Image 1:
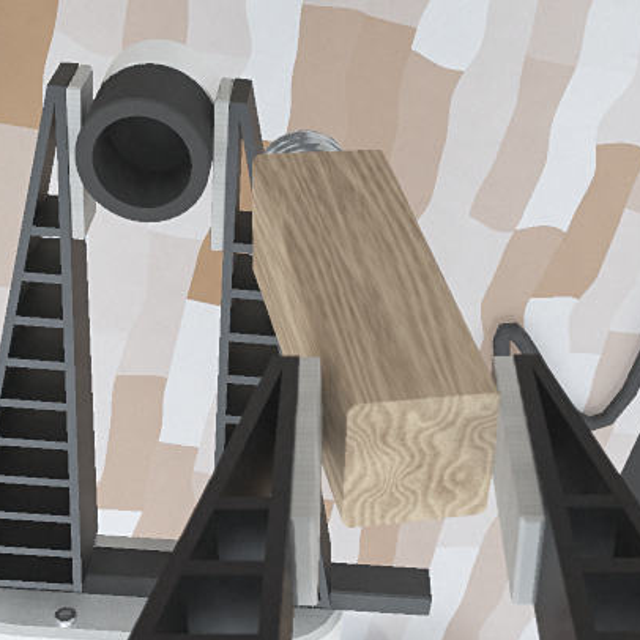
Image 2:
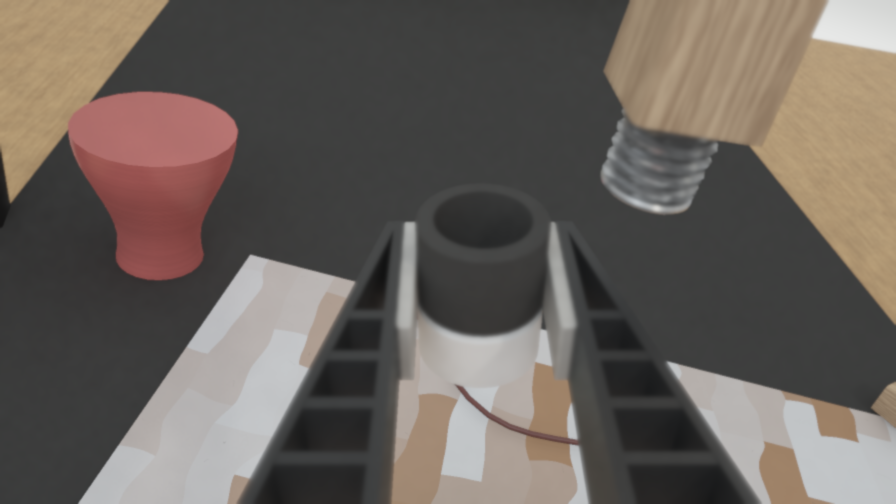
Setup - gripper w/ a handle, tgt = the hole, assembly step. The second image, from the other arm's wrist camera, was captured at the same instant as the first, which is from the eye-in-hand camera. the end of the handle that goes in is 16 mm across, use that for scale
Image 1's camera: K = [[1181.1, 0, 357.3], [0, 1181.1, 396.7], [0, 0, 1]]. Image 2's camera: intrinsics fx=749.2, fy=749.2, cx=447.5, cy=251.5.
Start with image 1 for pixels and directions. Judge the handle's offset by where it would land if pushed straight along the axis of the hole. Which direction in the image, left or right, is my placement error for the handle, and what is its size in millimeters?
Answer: Right, 26.1 mm

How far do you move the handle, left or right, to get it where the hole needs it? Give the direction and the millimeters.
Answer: 26.1 mm left

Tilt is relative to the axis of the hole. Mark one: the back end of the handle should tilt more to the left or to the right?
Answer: left

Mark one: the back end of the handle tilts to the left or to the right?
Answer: right

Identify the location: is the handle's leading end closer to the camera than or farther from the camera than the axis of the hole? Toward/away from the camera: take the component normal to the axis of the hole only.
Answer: Closer

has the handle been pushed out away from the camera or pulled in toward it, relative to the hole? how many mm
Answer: pulled in toward the camera, 6.7 mm

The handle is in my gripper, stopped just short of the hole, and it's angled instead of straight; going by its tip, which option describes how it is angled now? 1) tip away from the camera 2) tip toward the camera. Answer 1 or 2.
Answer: 1

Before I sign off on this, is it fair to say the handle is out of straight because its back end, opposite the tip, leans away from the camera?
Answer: No
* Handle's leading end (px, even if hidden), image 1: (301, 172)
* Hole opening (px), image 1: (142, 163)
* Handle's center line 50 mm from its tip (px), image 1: (365, 328)
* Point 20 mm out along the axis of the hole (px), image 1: (124, 217)
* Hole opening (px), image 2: (483, 218)
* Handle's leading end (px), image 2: (644, 189)
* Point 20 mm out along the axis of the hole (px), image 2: (487, 109)
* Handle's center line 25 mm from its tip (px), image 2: (703, 46)
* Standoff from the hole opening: 4.1 mm
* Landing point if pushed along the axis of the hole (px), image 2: (640, 209)
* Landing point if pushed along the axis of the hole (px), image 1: (302, 162)

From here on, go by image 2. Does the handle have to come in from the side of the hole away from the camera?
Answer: Yes

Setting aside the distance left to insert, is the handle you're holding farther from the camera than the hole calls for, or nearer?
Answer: Farther

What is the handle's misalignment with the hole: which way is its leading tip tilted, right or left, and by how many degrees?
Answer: Left, 11 degrees
